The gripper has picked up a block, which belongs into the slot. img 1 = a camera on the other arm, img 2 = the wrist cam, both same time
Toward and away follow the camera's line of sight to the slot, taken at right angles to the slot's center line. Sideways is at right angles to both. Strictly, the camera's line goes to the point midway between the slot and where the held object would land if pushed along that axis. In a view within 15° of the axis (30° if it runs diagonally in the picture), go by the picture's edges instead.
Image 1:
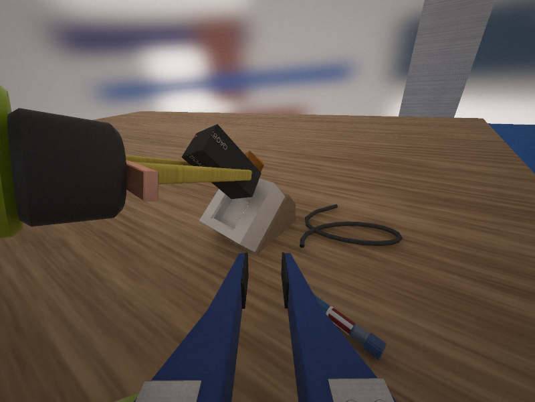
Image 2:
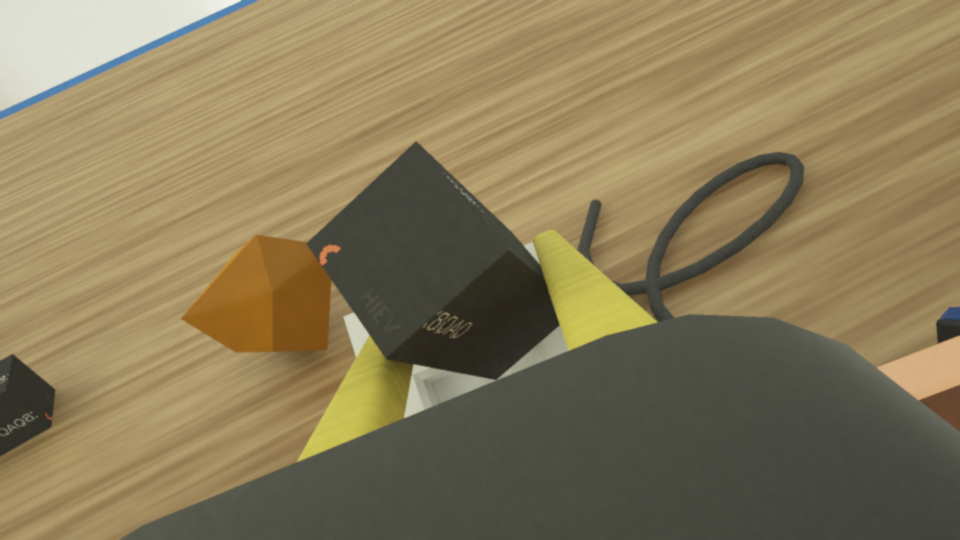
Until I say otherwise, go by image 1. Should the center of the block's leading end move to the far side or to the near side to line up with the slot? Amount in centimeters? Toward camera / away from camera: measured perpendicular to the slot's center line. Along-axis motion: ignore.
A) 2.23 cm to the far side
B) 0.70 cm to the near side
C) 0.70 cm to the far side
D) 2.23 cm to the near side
C
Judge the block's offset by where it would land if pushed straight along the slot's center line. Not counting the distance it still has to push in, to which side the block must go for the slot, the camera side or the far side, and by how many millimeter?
To the far side, 7.0 mm.
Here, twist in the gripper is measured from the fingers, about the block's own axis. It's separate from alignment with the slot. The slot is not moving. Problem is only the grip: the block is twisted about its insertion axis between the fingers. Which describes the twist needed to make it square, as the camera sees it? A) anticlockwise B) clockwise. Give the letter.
B
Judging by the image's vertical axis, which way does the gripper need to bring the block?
Down
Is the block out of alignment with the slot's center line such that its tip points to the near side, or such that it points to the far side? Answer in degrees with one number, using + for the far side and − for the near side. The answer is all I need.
-11
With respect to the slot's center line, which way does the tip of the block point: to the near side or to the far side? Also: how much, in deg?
Near side, 11 degrees
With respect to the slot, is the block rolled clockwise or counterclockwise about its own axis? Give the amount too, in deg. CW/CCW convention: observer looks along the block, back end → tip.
Counterclockwise, 18 degrees
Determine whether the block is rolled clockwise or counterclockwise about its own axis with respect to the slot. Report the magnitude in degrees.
Counterclockwise, 18 degrees
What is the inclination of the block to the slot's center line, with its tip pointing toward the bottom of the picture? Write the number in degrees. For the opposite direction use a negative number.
1
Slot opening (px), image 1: [230, 208]
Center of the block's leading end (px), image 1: [246, 186]
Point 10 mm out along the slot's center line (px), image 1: [224, 204]
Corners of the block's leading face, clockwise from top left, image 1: [240, 177], [261, 173], [252, 197], [231, 199]
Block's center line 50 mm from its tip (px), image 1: [210, 151]
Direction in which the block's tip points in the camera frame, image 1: [0.54, 0.54, 0.65]
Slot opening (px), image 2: [497, 414]
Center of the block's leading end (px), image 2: [504, 304]
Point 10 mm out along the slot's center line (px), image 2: [492, 414]
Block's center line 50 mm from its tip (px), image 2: [430, 262]
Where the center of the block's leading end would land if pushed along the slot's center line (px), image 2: [508, 310]
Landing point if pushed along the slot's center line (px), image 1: [251, 191]
